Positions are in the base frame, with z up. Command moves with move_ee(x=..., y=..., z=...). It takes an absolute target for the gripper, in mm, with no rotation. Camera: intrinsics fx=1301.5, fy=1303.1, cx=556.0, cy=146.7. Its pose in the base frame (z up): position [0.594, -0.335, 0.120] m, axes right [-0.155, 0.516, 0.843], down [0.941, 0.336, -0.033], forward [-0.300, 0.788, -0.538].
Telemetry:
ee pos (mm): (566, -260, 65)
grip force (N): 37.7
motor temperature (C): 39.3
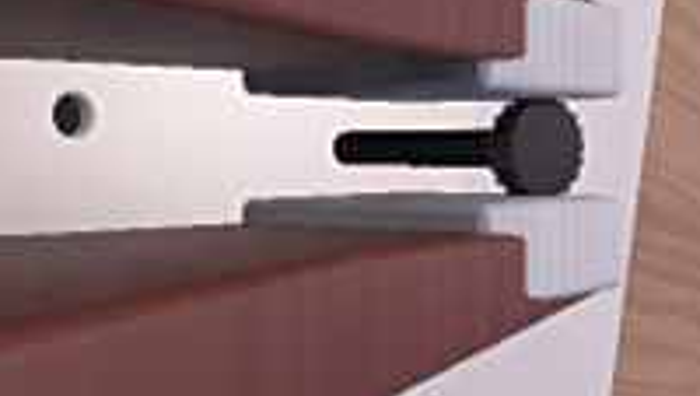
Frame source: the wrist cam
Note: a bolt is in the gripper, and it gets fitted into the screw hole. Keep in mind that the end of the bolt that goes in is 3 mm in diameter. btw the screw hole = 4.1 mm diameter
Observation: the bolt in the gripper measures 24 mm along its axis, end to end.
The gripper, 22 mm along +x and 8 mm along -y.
move_ee(x=588, y=-268, z=65)
